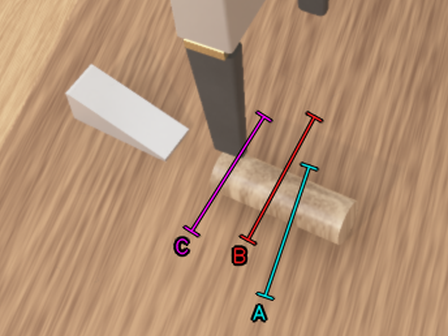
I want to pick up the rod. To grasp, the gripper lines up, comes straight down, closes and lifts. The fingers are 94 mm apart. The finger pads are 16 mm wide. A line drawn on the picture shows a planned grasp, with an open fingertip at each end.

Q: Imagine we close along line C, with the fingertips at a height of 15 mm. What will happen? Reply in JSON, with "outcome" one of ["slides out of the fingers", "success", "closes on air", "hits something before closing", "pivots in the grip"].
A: {"outcome": "success"}
